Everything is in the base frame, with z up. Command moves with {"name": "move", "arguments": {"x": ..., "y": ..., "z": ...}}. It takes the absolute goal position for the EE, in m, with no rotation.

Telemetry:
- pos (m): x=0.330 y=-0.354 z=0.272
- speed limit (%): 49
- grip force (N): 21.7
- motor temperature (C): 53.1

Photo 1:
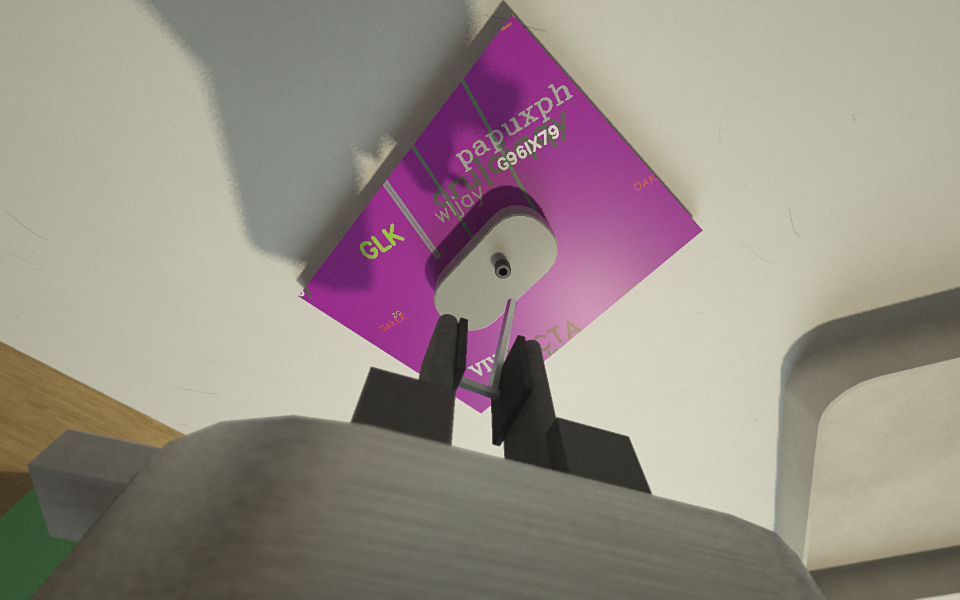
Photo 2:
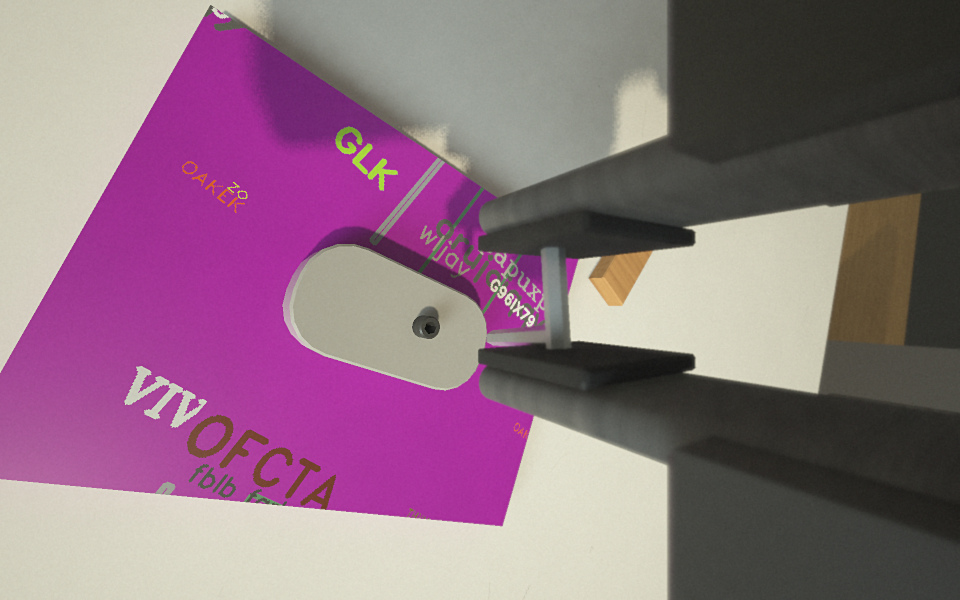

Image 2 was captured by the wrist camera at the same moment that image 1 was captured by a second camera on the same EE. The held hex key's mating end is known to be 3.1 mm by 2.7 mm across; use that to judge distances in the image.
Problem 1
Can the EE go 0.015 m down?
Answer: {"name": "move", "arguments": {"x": 0.330, "y": -0.354, "z": 0.257}}
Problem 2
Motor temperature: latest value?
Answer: 53.1 C
